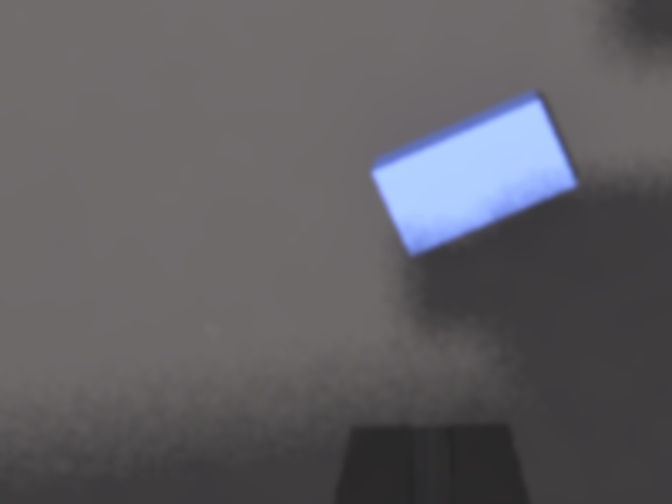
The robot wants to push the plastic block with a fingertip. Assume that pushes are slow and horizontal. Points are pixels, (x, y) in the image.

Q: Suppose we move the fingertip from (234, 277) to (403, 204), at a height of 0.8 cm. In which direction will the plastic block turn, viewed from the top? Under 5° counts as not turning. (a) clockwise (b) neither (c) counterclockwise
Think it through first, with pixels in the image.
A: In the image, it goes mostly right.
The center of mass is at (473, 171).
The push's line passes through the center of mass.
Pushing right, through the center of mass, slides it with almost no turn.
Answer: b
